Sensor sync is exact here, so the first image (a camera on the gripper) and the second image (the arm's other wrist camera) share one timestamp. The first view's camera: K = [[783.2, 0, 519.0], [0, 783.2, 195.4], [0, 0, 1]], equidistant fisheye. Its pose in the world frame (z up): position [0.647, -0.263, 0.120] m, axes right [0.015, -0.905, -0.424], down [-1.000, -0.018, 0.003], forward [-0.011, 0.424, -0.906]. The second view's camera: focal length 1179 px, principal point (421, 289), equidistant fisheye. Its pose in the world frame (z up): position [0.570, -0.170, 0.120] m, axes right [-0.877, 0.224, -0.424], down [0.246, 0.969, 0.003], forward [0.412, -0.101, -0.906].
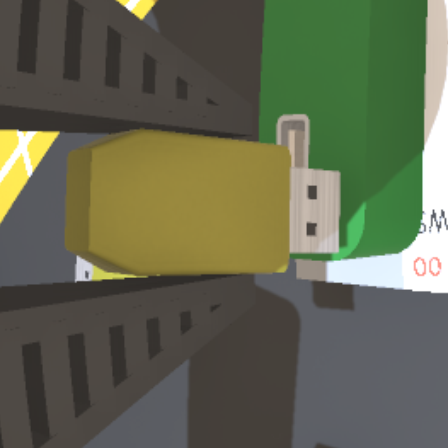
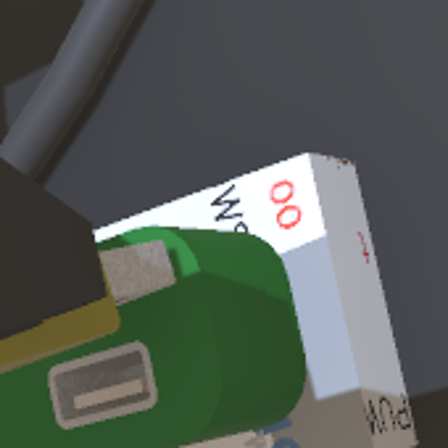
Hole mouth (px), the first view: (292, 160)
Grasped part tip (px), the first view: (330, 212)
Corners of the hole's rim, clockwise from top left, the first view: (281, 120), (305, 119), (303, 200), (279, 199)
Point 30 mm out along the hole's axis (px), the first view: (142, 152)
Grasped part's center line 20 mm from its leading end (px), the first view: (220, 207)
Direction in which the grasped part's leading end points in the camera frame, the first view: [0.55, 0.05, 0.83]
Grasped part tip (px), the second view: (127, 277)
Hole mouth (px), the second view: (100, 386)
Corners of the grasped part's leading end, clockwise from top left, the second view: (80, 273), (164, 238), (178, 282), (93, 315)
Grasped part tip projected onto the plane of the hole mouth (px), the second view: (139, 278)
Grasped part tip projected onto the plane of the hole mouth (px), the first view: (338, 212)
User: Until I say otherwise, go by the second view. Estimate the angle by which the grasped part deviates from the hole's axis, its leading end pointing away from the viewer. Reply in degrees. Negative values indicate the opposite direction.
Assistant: -1
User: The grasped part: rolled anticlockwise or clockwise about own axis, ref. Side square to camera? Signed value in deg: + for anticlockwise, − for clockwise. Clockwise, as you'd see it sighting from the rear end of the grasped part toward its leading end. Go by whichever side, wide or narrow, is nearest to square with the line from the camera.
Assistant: 7
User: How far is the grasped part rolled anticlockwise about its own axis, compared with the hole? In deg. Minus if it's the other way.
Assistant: 2
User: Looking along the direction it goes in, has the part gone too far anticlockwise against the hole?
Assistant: Yes
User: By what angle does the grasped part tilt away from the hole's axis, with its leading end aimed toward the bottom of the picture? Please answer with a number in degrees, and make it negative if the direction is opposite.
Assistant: -9
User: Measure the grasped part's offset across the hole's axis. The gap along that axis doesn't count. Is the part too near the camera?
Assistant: Yes
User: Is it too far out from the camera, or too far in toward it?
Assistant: Too far in toward the camera, 6 mm.
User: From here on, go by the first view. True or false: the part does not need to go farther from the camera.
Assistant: False
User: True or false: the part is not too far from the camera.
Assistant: True
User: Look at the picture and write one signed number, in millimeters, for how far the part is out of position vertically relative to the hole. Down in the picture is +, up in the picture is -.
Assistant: +8 mm
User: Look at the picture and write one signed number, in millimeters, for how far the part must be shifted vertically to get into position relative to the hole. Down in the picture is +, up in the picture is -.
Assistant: -8 mm
